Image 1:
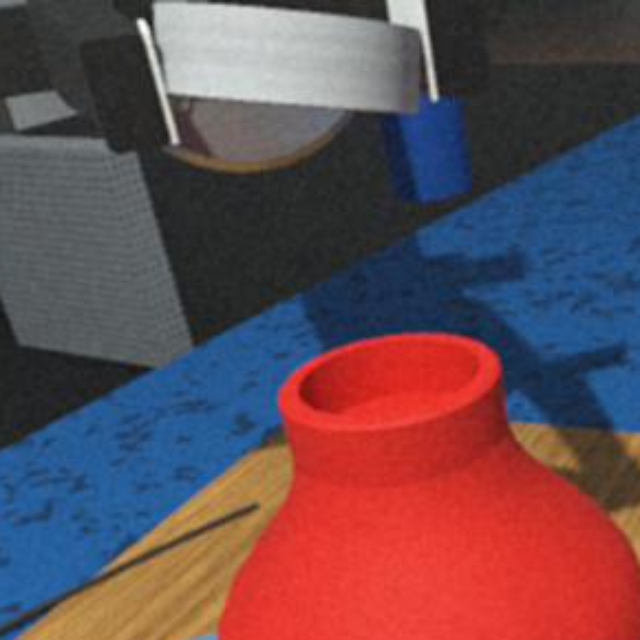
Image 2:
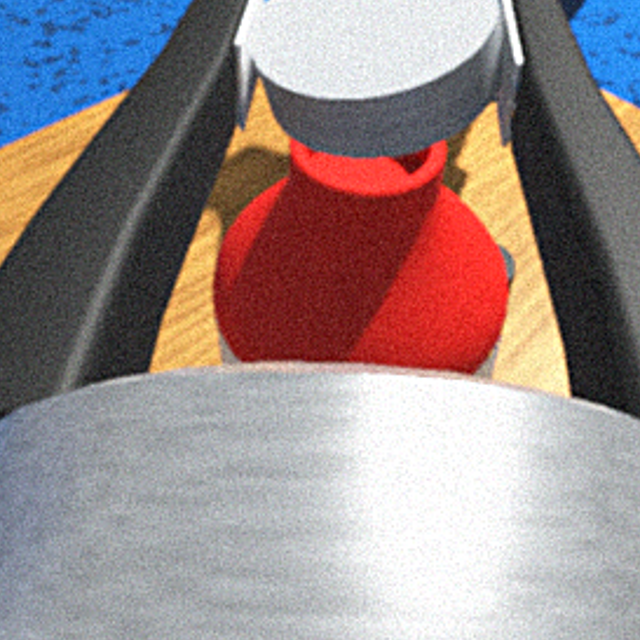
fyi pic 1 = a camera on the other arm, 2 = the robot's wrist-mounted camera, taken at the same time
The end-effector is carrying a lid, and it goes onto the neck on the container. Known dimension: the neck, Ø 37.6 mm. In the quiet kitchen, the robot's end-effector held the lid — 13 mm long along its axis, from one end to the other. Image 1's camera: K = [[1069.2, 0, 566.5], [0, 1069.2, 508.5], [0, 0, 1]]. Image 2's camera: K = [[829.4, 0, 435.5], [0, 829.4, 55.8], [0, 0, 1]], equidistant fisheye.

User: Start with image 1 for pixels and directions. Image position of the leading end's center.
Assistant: (292, 102)
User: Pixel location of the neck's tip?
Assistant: (389, 375)
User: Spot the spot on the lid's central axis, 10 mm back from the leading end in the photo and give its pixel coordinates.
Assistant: (291, 39)
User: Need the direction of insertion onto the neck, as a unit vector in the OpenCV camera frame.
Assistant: [0.09, 0.85, 0.52]
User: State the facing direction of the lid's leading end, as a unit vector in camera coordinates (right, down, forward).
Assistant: [-0.08, 0.93, 0.36]
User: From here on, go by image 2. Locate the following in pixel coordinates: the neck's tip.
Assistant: (367, 141)
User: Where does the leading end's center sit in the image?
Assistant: (385, 74)
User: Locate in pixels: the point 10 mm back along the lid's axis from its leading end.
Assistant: (375, 30)
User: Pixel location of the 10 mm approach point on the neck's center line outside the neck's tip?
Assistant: (369, 107)
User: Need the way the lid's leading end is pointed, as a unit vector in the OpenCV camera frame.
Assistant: [0.13, 0.78, 0.62]
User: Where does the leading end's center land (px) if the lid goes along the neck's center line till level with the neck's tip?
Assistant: (374, 233)
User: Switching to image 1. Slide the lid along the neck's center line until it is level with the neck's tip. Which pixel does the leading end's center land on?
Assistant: (339, 321)
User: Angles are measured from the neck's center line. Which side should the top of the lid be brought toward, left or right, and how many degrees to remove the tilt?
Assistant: Left, 12°
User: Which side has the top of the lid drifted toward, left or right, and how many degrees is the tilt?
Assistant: Right, 12°
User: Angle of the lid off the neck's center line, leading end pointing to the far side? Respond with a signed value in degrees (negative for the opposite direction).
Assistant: -8
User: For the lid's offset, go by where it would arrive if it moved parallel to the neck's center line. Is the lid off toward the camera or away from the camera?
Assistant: away from the camera
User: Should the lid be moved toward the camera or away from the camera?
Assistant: toward the camera
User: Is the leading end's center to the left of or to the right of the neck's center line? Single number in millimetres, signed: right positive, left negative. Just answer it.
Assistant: -6.8
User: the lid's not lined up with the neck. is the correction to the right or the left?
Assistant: to the right
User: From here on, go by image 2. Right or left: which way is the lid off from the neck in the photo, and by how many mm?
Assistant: Right, 2.7 mm
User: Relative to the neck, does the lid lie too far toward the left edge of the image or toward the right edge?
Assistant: It lies too far toward the right edge.
